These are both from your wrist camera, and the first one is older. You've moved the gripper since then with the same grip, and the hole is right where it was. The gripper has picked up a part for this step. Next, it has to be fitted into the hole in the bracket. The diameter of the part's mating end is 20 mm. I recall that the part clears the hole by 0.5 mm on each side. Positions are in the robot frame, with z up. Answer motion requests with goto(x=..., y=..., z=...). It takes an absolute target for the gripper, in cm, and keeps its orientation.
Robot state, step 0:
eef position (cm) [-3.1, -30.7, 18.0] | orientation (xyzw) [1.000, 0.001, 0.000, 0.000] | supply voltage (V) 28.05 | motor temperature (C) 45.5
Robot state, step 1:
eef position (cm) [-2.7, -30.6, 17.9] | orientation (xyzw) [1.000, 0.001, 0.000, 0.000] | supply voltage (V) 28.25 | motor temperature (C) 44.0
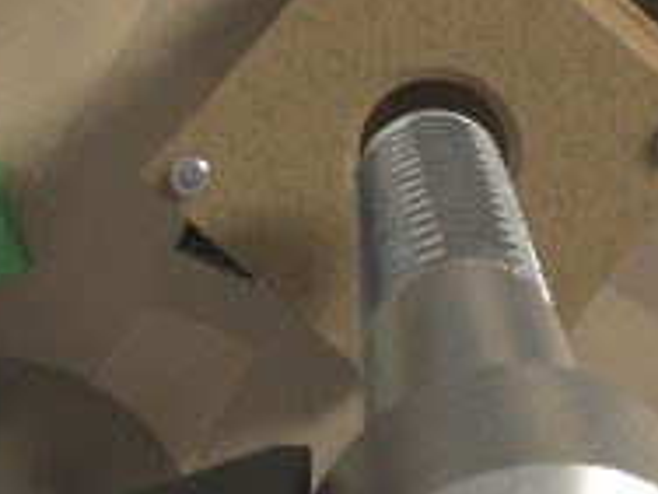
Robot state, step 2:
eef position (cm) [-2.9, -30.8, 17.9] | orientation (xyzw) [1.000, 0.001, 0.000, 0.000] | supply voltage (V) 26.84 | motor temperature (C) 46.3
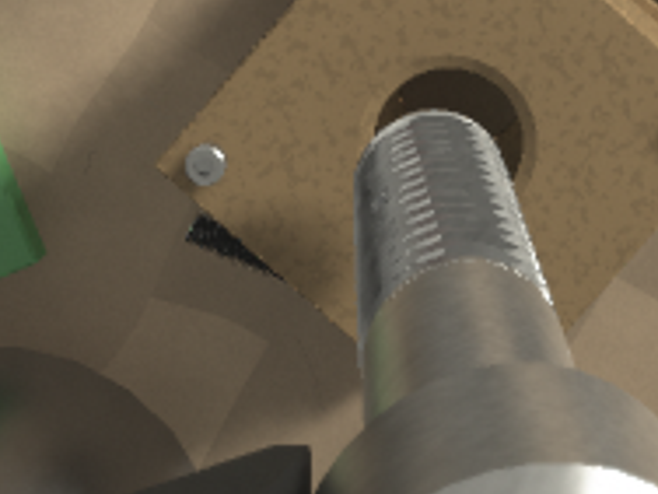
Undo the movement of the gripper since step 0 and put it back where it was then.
goto(x=-3.1, y=-30.7, z=18.0)
